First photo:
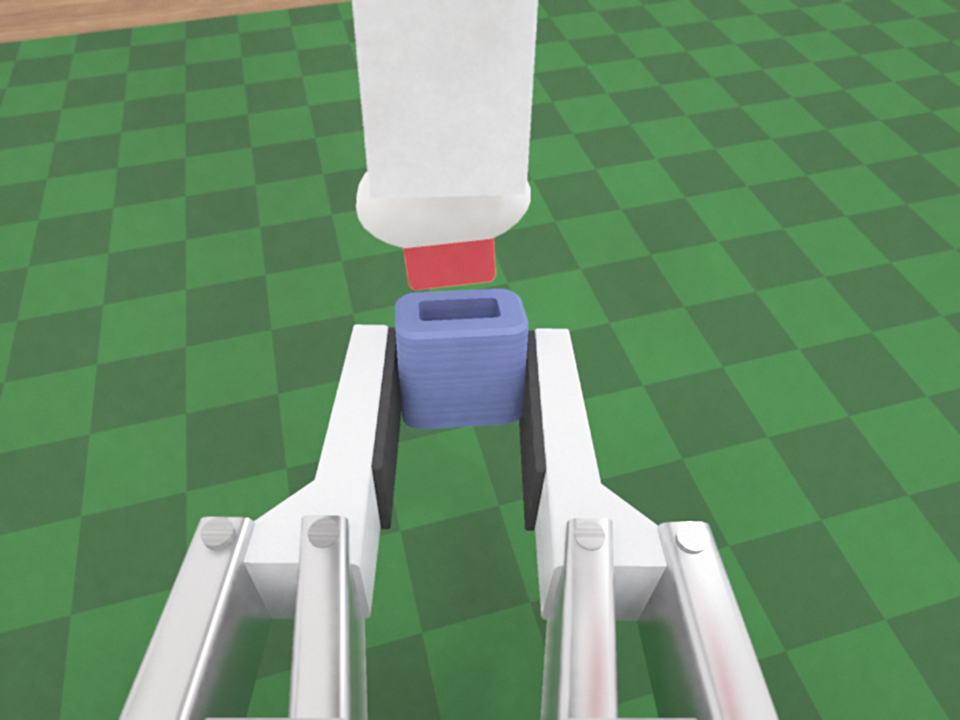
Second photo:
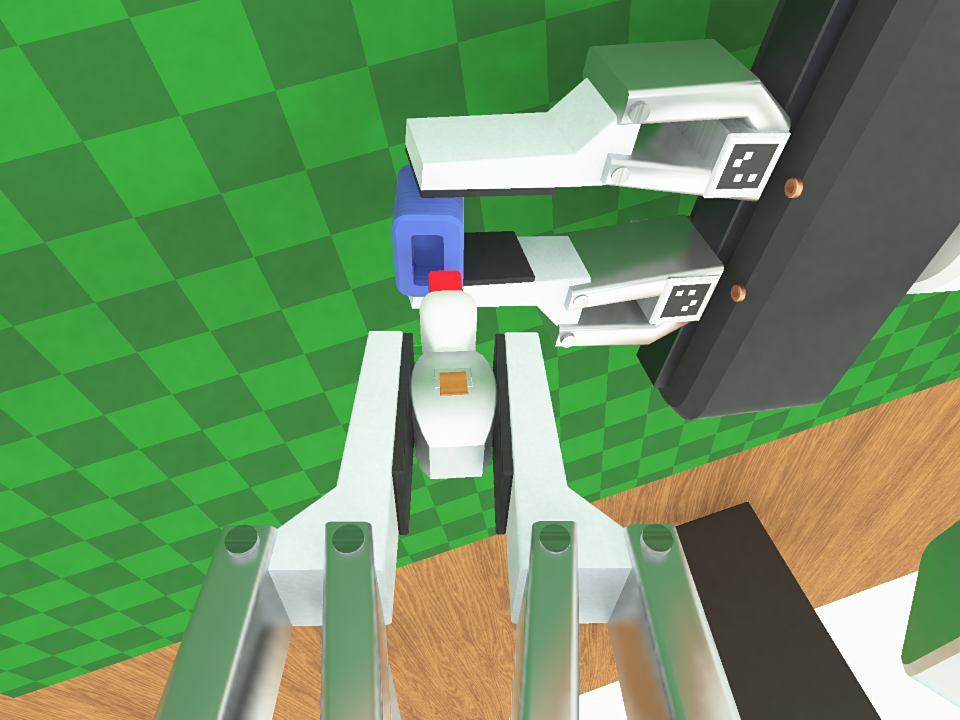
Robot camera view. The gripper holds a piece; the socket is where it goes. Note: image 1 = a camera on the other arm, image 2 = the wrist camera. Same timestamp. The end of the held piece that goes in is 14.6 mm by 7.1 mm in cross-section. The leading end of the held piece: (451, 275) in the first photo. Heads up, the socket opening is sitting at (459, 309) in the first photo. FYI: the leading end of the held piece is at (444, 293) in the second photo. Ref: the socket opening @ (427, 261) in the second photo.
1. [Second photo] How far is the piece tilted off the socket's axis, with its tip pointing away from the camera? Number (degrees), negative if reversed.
-4

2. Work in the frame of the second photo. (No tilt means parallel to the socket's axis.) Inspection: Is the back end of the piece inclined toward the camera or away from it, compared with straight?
The back end is inclined 4° away from the camera.

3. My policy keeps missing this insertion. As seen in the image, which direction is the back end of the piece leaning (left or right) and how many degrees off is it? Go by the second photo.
Right, 4 degrees

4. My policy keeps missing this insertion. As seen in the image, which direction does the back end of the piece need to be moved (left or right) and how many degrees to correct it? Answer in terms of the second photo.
Left, 4 degrees

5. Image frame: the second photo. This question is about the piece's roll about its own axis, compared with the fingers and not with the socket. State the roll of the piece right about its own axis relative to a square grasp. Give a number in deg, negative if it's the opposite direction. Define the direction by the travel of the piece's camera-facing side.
0

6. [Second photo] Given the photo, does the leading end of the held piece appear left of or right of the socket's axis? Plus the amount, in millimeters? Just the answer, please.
right, 4.1 mm

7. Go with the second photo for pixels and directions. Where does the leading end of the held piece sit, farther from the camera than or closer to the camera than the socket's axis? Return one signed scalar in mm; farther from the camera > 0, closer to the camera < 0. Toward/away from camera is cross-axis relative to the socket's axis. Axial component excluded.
1.4

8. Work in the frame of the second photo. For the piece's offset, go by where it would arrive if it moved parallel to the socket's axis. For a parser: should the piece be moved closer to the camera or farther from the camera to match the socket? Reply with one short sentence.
It should be moved closer to the camera.

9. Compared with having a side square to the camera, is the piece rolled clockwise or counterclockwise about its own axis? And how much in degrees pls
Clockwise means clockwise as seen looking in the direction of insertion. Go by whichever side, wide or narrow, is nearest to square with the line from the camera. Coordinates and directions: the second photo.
clockwise, 3°

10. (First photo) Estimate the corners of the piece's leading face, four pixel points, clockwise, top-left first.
(410, 269), (489, 260), (494, 281), (411, 290)

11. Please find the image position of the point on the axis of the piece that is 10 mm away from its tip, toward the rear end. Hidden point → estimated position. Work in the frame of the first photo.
(446, 222)

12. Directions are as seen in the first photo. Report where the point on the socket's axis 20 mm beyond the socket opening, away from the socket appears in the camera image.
(458, 205)

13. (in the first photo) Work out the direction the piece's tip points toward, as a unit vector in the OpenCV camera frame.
[0.06, 0.77, 0.63]

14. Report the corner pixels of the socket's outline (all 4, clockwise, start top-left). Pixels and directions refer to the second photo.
(410, 234), (443, 235), (444, 286), (413, 285)

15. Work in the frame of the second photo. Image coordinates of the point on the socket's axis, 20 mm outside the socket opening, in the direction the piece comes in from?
(424, 321)

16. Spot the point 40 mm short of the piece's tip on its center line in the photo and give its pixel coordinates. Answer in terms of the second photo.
(455, 447)

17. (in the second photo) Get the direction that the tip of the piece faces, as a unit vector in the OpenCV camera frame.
[-0.09, -0.79, 0.61]

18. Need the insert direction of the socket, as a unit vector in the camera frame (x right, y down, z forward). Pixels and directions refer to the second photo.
[-0.02, -0.74, 0.67]

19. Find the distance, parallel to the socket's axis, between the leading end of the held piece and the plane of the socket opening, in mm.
9.1 mm

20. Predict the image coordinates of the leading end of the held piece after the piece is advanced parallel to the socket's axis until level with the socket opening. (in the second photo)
(445, 266)

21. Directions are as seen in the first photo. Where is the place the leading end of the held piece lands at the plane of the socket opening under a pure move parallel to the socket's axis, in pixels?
(452, 320)

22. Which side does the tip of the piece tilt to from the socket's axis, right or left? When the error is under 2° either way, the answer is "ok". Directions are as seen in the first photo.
right

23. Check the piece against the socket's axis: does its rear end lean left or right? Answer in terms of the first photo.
left

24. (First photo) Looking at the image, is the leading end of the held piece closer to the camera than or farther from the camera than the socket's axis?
closer

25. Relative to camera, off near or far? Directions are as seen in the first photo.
Near
